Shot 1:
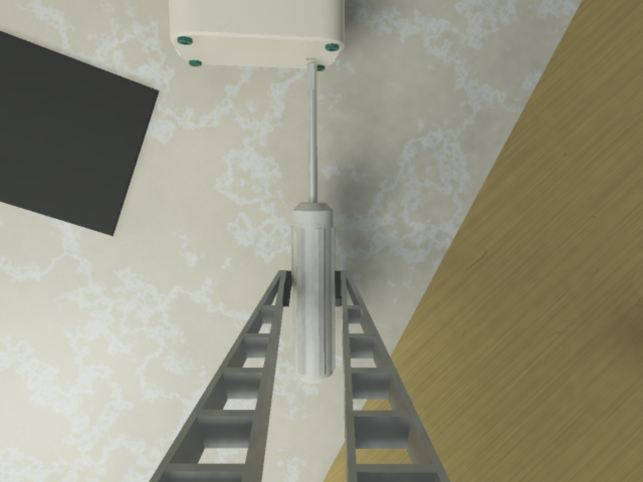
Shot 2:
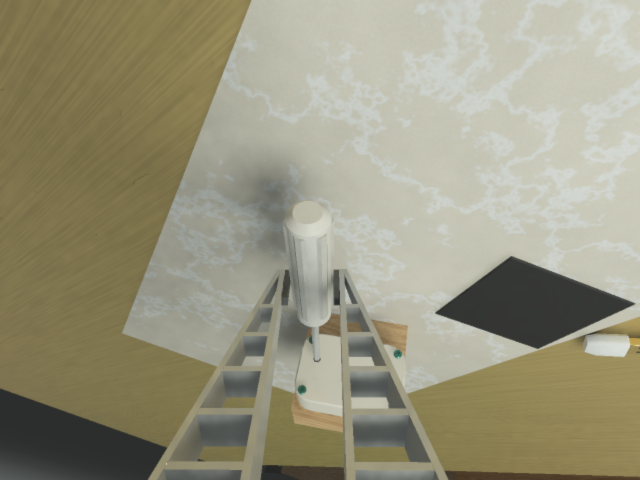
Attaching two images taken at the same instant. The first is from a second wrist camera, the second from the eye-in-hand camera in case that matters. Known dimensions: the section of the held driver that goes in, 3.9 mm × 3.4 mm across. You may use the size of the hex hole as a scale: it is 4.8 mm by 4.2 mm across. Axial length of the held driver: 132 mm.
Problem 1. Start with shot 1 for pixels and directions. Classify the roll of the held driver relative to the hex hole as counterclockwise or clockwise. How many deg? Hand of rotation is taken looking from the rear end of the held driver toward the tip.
Unclear from this view: somewhere between 1° clockwise and 36° counterclockwise. A closer look or another angle would help.
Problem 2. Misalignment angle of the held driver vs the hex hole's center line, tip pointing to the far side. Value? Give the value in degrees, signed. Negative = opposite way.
0
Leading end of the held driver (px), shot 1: (311, 63)
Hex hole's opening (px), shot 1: (311, 59)
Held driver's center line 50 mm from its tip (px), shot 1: (312, 189)
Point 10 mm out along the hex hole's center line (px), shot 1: (311, 85)
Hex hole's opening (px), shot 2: (317, 358)
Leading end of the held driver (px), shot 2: (316, 358)
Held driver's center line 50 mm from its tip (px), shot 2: (314, 319)
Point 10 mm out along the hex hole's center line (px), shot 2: (316, 351)
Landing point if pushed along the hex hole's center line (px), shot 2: (316, 359)
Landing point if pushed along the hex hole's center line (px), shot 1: (311, 58)
